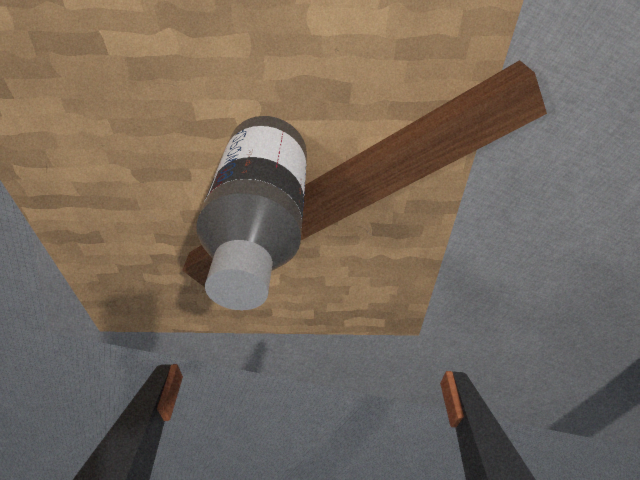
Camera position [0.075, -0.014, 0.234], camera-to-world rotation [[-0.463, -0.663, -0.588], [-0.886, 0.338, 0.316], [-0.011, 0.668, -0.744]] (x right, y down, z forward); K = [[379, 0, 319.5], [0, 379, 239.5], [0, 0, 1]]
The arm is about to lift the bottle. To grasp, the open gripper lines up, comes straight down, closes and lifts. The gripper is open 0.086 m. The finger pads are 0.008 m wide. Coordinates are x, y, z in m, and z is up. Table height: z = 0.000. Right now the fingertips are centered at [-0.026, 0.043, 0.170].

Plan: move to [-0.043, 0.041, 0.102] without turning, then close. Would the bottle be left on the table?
Yes.

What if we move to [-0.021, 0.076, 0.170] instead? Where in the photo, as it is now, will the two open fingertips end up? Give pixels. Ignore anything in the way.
[95, 383] and [343, 389]

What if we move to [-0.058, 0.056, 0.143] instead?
[223, 351] and [418, 356]

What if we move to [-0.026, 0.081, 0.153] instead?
[118, 351] and [336, 356]

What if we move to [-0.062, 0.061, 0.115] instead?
[231, 310] and [401, 314]

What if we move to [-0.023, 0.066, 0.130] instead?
[159, 291] and [363, 297]

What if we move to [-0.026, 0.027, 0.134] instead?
[238, 273] and [460, 279]

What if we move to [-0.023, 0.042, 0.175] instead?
[170, 379] and [445, 385]

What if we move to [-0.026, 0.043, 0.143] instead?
[201, 304] and [426, 310]
